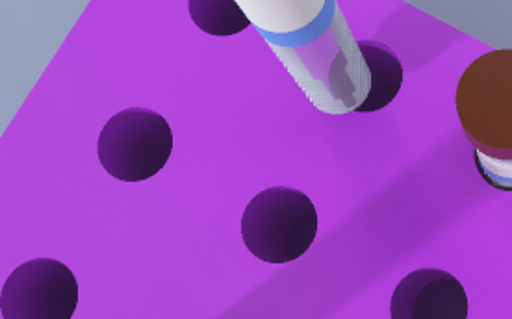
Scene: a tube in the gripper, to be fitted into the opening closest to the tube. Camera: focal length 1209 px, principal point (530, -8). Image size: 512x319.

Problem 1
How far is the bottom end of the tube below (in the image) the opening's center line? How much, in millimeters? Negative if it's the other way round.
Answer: +2.6
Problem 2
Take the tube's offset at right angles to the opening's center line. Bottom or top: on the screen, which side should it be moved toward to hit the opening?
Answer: top
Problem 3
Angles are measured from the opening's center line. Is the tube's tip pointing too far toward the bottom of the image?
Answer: Yes
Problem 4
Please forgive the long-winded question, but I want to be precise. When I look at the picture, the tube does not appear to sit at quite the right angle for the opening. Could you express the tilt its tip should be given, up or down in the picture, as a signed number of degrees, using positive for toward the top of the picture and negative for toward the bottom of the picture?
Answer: +2°
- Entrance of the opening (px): (365, 75)
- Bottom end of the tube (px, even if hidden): (338, 82)
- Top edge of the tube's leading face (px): (340, 54)
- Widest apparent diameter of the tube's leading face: 60 px
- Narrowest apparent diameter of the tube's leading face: 57 px
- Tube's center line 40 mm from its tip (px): (299, 17)
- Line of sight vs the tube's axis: 16°
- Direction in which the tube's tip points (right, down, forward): [-0.01, 0.30, 0.95]
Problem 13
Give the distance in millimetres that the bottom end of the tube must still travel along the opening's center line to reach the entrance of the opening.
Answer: Unclear when looking along the axis: roughly 2 to 25 mm. A side view would help.
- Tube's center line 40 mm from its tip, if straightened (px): (295, 25)
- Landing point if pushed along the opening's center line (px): (344, 90)
